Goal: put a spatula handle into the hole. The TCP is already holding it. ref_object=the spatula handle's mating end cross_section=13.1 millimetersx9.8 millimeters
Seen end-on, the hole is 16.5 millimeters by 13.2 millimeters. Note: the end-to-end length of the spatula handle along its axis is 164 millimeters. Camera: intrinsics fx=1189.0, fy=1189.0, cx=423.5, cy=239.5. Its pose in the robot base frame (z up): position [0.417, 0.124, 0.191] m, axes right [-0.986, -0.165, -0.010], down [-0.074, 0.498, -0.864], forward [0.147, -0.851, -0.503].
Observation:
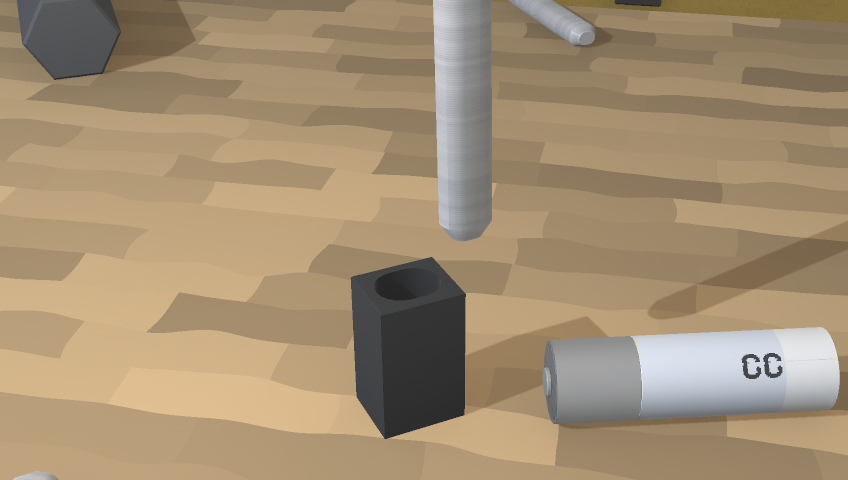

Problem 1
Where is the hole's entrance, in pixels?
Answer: [407, 284]
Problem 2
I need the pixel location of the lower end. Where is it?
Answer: [465, 234]
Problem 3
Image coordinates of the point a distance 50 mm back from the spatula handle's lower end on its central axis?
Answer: [462, 36]
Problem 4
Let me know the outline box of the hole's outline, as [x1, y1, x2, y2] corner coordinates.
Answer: [373, 268, 440, 300]
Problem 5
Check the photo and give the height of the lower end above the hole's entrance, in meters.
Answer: 0.0096 m
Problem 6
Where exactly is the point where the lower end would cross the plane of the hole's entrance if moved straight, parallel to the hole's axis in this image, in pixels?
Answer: [465, 268]
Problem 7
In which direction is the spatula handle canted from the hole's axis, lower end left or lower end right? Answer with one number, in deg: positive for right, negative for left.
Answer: 1
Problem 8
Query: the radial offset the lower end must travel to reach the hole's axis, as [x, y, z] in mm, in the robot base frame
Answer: [12.9, 9.1, 0.0]
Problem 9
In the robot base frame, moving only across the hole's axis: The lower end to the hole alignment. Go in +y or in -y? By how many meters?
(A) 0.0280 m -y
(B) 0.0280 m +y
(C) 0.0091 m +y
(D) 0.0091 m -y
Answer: C
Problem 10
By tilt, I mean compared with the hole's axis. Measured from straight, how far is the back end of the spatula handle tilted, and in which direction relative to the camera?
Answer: 2°, away from the camera
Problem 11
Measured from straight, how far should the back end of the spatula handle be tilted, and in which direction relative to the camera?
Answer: 2°, toward the camera
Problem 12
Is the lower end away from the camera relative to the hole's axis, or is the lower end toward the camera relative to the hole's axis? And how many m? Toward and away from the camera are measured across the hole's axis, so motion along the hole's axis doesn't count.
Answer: away, 0.0070 m
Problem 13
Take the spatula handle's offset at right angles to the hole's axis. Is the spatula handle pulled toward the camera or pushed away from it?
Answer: pushed
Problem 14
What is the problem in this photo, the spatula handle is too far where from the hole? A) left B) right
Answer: B
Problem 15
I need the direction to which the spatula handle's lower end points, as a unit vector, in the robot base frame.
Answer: [-0.03, 0.04, -1.00]
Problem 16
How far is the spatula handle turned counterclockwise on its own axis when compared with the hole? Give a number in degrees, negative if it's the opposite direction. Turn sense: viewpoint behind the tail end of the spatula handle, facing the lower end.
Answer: -2
